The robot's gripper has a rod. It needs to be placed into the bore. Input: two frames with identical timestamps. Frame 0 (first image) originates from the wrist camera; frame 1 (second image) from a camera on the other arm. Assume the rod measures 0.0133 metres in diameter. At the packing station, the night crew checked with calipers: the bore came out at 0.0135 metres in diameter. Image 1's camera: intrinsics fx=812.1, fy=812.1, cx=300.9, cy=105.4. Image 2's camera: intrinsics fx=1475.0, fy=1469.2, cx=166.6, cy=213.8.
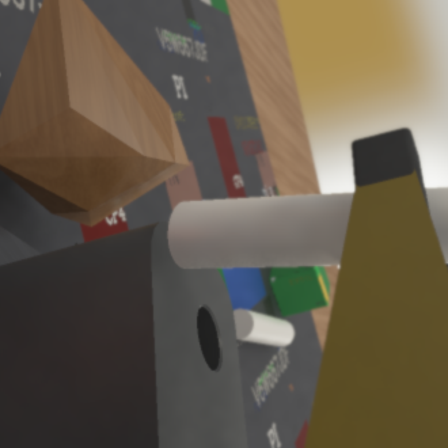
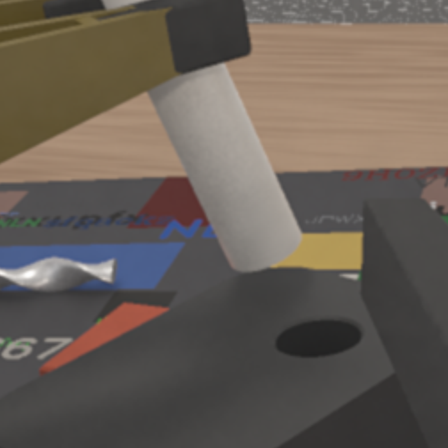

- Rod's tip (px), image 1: (185, 234)
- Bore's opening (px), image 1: (210, 337)
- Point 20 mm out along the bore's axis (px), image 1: (298, 315)
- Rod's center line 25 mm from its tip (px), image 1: (300, 230)
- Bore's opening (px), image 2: (318, 336)
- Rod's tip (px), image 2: (265, 248)
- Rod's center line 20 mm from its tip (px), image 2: (220, 151)
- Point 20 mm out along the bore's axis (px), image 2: (303, 217)
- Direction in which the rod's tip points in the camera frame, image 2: [0.40, 0.81, 0.43]
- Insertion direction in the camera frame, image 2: [0.14, 0.92, 0.35]
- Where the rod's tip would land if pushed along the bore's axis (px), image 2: (269, 275)
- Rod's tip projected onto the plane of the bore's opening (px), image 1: (162, 241)
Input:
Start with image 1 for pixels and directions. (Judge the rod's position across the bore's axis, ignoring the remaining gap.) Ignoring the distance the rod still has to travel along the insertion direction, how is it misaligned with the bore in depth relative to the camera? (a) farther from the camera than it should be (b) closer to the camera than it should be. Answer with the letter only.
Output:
b
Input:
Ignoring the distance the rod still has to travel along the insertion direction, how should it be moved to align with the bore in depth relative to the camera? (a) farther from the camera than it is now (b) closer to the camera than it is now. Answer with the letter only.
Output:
a
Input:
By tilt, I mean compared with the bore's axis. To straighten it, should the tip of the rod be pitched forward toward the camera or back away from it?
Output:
The tip should be pitched forward toward the camera.
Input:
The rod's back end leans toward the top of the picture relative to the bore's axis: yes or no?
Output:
No
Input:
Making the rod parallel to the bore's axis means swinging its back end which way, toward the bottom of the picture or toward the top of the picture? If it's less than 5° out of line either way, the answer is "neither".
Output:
Up
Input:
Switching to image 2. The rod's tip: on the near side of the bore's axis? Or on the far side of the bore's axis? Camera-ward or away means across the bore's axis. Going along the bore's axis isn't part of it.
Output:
Far side
